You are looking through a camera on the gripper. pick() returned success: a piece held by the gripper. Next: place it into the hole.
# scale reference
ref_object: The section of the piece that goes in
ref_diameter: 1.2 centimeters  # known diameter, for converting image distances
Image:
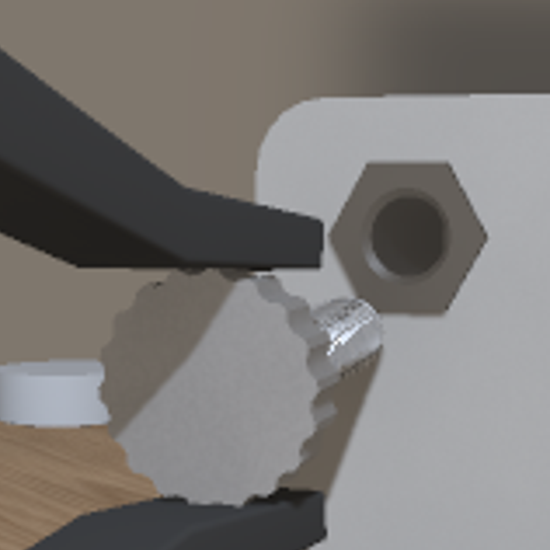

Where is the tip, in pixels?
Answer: (349, 333)

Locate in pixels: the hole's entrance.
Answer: (405, 236)

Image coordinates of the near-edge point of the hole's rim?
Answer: (442, 232)

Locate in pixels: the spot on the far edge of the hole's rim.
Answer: (368, 240)

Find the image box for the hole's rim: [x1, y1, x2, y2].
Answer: [368, 196, 442, 276]

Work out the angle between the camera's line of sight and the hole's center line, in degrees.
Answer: 21

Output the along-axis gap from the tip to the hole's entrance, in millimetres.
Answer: 2.4

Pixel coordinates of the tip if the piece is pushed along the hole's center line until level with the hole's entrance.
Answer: (355, 332)

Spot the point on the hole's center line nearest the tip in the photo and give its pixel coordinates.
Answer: (399, 236)

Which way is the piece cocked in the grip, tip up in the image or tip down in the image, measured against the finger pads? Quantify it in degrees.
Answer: 5° up

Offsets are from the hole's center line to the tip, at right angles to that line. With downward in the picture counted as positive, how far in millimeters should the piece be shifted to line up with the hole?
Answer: -14.5 mm

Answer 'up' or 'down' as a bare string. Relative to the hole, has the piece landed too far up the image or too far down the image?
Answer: down

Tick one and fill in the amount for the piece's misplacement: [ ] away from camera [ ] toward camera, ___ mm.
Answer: Away from camera, 10.0 mm

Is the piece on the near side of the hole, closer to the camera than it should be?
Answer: No

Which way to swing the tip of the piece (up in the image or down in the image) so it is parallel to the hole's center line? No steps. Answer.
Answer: Down

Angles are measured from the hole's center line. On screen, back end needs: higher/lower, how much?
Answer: Higher, 3°

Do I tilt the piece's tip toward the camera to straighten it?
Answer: Yes.
